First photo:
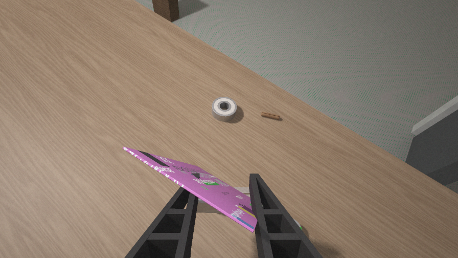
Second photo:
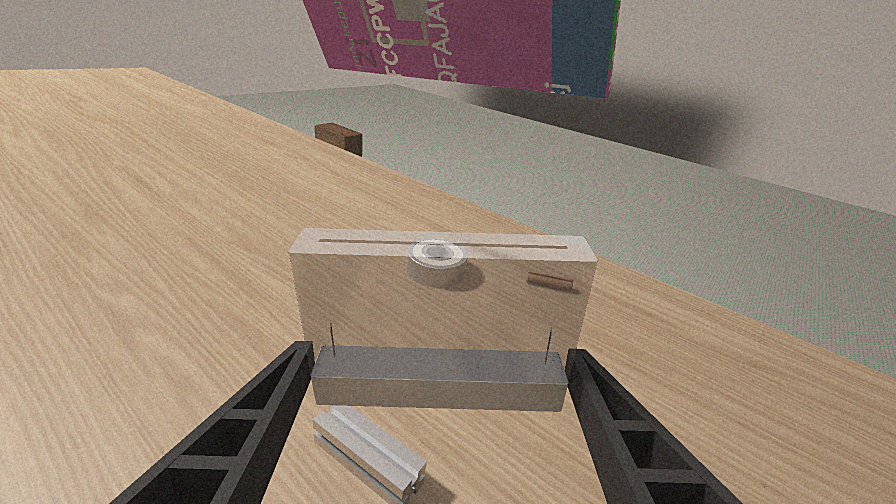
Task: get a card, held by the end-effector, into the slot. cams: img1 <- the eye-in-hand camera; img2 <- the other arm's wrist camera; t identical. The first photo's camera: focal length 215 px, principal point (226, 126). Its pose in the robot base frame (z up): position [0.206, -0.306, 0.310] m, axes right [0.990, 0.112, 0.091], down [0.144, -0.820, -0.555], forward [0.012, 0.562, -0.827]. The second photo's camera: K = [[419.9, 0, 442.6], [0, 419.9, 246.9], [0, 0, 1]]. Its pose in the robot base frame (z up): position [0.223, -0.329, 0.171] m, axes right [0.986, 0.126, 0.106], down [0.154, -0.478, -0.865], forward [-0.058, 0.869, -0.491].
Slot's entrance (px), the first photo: (227, 193)
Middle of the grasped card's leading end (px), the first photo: (228, 185)
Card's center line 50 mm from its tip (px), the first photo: (209, 185)
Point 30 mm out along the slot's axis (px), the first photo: (228, 181)
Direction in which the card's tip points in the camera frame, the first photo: [0.19, 0.26, 0.95]
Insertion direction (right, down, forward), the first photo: [-0.01, 0.56, 0.83]
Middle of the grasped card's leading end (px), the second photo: (445, 80)
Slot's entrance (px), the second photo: (443, 243)
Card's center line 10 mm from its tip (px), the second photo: (434, 18)
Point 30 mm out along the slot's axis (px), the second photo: (447, 101)
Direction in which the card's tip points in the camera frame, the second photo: [0.18, 0.66, 0.73]
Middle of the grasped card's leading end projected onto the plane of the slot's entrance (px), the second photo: (441, 253)
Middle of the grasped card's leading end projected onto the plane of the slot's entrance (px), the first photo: (227, 198)
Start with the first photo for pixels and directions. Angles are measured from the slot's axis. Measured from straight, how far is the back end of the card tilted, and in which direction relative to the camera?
19°, toward the camera
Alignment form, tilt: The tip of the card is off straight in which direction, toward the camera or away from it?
The tip is off straight by 19° away from the camera.
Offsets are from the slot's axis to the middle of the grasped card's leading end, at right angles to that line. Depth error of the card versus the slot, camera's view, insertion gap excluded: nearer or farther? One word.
nearer
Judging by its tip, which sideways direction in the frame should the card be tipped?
Left
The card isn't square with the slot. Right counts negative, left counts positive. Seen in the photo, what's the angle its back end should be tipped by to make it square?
-10°
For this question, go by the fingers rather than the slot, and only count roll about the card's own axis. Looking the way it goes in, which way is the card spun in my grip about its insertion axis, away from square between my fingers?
Clockwise
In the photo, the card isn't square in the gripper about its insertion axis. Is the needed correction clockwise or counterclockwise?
Counterclockwise
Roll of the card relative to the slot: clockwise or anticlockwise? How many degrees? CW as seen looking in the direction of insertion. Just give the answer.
Clockwise, 31°
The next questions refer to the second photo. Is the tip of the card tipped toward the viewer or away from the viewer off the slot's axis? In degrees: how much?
Away, 19°
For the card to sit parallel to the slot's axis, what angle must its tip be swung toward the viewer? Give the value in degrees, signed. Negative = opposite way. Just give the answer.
19
